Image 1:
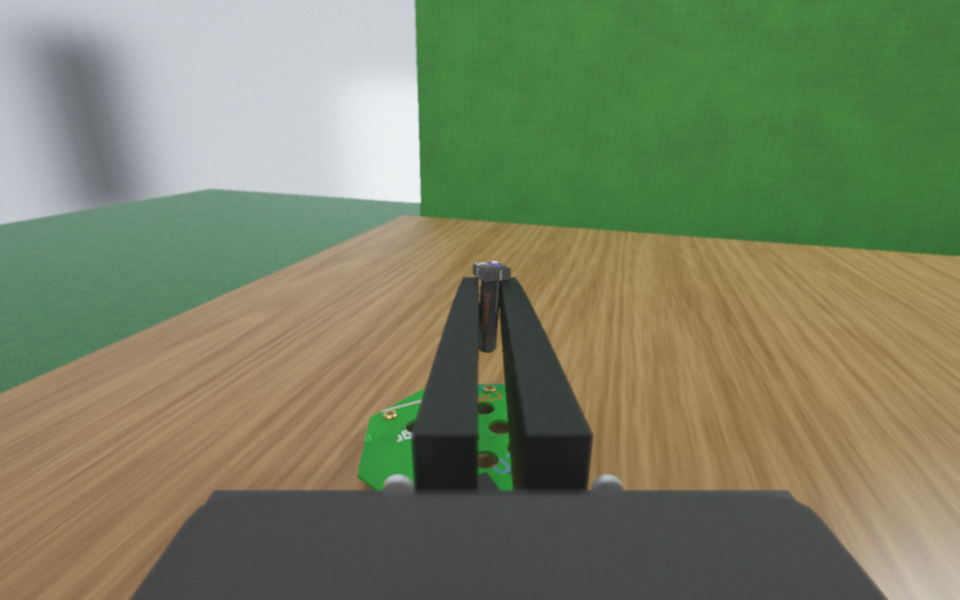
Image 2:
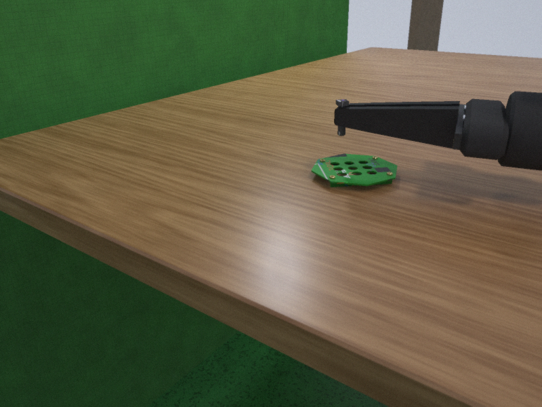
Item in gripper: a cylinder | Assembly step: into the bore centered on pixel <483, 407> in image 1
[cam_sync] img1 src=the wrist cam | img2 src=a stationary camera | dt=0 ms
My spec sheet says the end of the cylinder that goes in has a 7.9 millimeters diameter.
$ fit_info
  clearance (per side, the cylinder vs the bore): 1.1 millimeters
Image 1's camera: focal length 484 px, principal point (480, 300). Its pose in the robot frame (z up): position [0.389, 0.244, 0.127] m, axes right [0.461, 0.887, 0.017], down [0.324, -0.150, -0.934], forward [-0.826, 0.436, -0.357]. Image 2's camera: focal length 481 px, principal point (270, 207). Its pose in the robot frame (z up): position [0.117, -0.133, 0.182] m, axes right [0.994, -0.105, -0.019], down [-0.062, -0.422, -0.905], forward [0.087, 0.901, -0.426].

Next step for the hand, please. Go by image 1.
Tilt the cylinder's top 2° to the left, pivoting on its bottom. Shift the cylinder 5.3 mm away from the viewer. Then push it straight in.
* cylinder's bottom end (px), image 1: (486, 349)
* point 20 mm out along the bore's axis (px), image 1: (484, 367)
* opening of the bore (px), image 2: (334, 163)
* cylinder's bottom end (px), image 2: (341, 135)
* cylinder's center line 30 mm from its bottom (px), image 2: (342, 105)
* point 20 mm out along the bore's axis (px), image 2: (335, 145)
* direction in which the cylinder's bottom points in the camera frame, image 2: [0.03, 0.92, 0.38]
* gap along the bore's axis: 30.8 mm
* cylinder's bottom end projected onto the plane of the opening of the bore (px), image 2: (340, 164)
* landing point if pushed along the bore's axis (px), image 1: (484, 415)
